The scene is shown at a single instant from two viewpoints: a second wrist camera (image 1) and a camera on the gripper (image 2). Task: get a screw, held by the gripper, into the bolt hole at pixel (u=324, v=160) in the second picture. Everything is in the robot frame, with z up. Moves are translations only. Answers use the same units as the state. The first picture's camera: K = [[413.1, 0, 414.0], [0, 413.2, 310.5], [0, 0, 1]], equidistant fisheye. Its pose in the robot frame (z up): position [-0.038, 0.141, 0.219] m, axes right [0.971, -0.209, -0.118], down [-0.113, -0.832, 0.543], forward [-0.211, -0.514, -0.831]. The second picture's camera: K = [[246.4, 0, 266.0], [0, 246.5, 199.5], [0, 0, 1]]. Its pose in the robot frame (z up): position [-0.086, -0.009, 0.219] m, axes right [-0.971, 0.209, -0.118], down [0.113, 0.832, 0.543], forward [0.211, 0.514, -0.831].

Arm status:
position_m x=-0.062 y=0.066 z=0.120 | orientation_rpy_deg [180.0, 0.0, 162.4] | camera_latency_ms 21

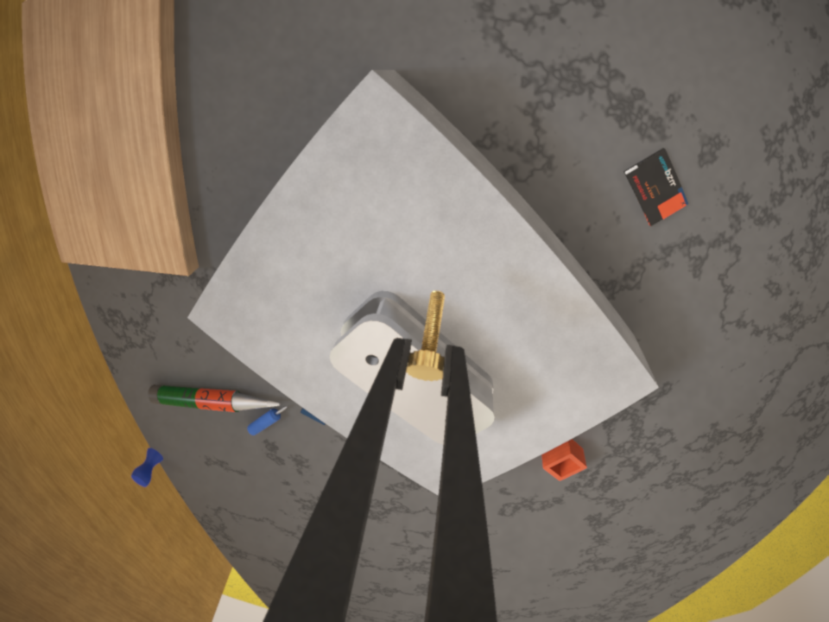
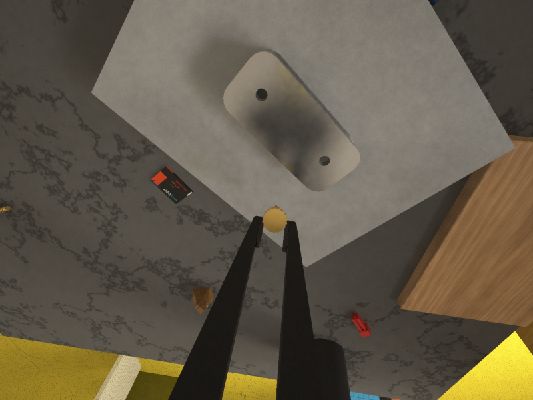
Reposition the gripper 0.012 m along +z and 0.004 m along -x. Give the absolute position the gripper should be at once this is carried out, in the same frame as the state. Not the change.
x=-0.066 y=0.066 z=0.132
